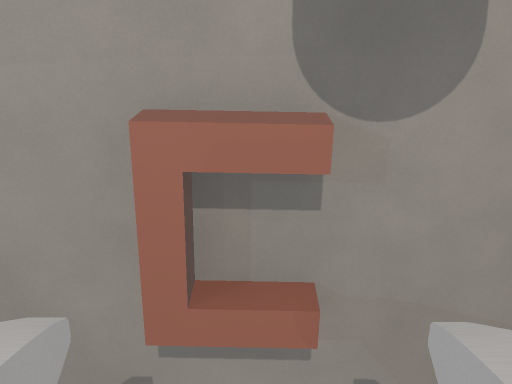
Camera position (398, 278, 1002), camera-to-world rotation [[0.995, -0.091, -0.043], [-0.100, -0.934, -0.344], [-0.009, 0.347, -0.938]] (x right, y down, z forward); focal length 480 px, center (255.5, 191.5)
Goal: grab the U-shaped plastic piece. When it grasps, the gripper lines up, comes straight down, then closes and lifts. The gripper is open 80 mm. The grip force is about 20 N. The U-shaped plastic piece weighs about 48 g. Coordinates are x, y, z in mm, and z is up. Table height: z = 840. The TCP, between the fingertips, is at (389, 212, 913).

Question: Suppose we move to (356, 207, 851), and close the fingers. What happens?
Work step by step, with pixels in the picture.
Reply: Open fingertips: (46, 240) and (274, 243)
Their height above the table: 11 mm
Way in: clear.
The fingers overlap it by 9 mm from their tips.
Width at the pads: 15 mm
Once gripped, the pads press on it head-on.
Weight: about 48 g
Center of mass: (213, 232), 16 mm horizontally from the middle of where it's gripped
The pads can hold that.
Answer: It's held firmly, and lifts cleanly.

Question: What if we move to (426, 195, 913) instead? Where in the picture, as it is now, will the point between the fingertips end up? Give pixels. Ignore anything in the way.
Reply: (415, 382)

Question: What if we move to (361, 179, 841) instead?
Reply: (189, 294)
